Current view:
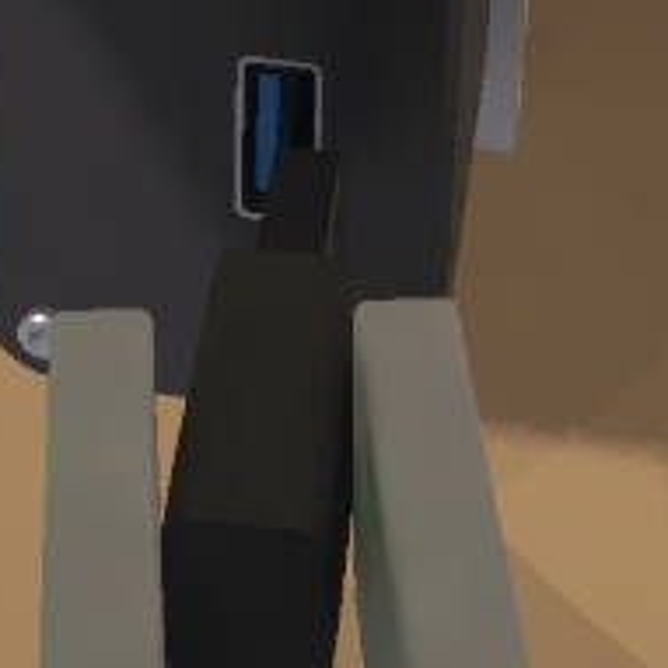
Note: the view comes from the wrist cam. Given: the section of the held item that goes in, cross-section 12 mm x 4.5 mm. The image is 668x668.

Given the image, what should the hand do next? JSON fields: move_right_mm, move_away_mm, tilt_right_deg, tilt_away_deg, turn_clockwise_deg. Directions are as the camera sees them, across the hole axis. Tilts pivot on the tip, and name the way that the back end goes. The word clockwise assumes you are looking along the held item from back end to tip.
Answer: {"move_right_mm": -3.4, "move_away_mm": 0.4, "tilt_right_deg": -2, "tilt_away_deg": 0, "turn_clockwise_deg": 2}
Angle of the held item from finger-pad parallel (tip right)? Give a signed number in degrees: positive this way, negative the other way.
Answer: 10
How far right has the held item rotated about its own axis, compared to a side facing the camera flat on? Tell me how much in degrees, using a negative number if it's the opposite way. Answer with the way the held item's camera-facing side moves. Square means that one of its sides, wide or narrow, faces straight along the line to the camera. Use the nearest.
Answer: -8
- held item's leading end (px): [310, 222]
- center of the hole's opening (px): [278, 141]
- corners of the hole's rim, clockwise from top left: [243, 60], [317, 69], [312, 220], [241, 211]
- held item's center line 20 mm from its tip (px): [276, 430]
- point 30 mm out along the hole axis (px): [198, 436]
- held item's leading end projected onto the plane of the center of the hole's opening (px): [327, 149]
